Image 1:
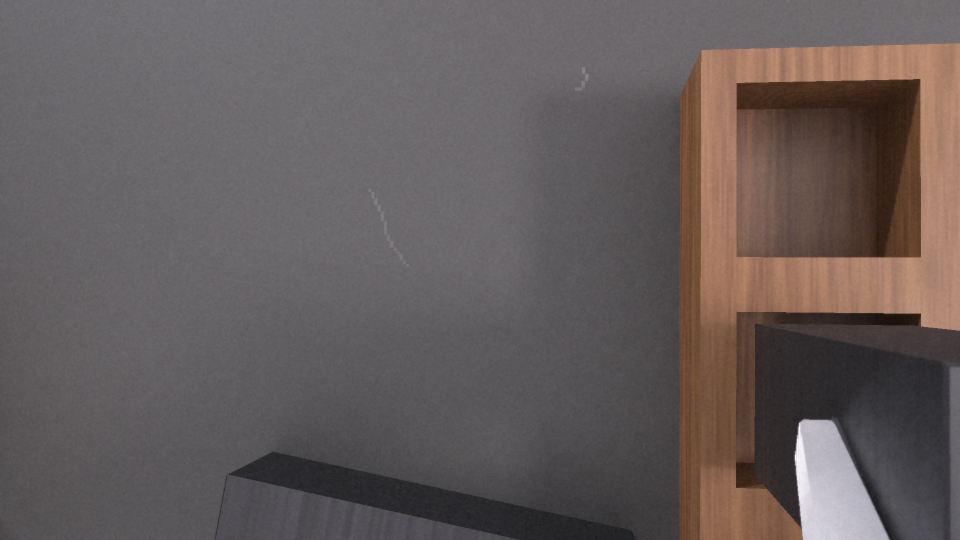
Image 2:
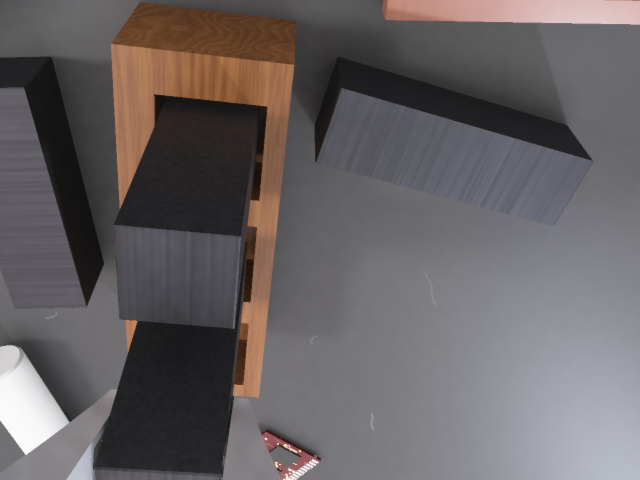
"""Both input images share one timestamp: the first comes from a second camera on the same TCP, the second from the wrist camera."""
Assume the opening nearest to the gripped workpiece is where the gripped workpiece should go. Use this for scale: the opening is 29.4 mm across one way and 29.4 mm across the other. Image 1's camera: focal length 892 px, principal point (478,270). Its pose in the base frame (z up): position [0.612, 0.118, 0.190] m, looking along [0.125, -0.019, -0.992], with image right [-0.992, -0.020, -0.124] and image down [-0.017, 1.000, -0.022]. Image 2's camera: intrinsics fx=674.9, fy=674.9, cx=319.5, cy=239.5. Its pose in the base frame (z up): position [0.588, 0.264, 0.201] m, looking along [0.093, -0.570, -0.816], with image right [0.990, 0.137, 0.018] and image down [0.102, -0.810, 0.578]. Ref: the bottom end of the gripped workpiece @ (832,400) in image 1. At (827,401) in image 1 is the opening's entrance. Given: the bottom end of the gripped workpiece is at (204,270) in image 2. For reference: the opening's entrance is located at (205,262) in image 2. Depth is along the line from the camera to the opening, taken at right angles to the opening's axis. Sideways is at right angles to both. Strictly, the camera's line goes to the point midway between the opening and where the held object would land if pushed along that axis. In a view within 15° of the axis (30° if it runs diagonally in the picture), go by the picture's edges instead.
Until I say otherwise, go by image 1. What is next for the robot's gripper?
It's lined up and straight, so guide it straight in.
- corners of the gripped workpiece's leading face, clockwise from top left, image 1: (754,323), (912,325), (913,479), (754,474)
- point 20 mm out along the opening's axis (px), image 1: (864,418)
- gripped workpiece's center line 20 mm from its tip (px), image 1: (870,418)
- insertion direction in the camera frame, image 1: [0.12, 0.02, 0.99]
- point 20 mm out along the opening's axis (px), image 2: (197,304)
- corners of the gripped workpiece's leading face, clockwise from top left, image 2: (163,233), (247,241), (242,304), (163,298)
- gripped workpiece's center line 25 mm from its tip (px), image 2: (193,327)
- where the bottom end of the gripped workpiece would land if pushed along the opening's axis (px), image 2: (205,263)
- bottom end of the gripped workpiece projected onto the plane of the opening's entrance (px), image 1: (827,398)
